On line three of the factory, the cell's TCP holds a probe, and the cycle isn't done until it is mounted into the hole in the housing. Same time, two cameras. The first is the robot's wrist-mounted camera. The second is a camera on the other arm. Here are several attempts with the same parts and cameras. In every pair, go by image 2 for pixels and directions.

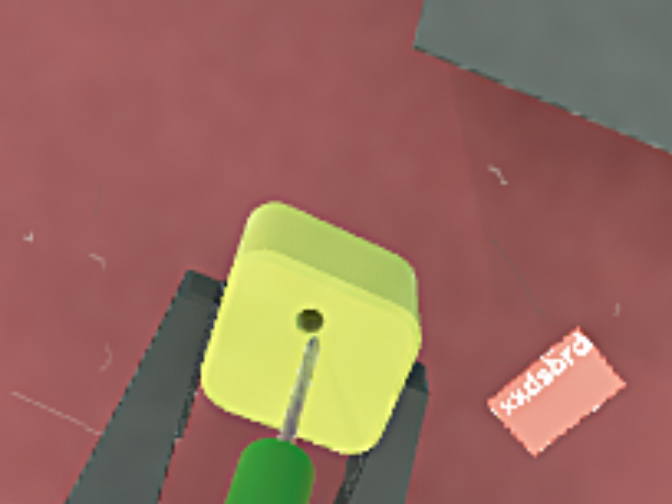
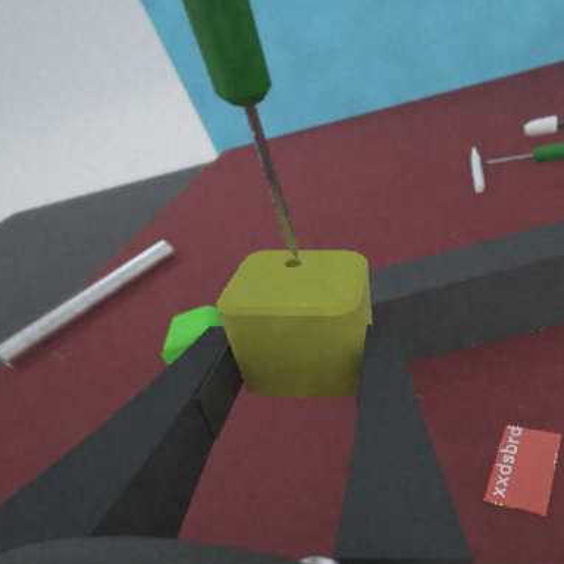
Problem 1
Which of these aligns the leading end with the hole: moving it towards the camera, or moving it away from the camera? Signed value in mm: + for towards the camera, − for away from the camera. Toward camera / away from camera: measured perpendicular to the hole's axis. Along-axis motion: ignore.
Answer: -1.6
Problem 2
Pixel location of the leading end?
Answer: [297, 258]

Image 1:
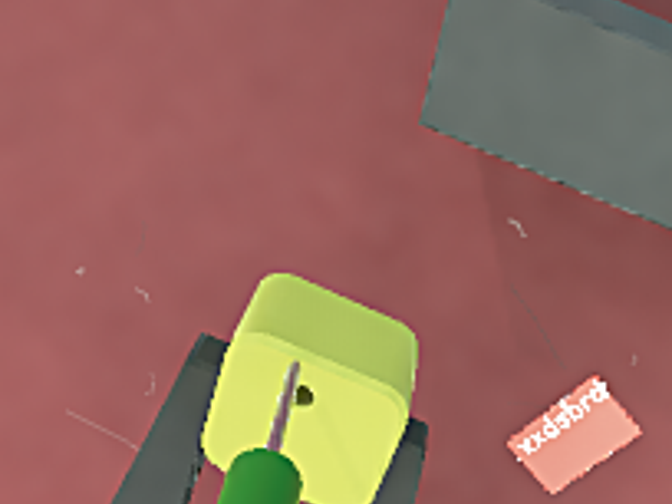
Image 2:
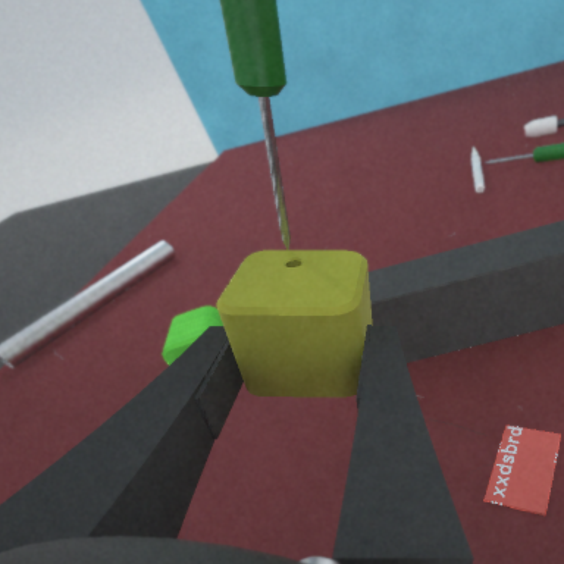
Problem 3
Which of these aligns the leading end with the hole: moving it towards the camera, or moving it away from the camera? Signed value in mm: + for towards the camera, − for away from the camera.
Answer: 6.8
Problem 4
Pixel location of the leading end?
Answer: [288, 250]
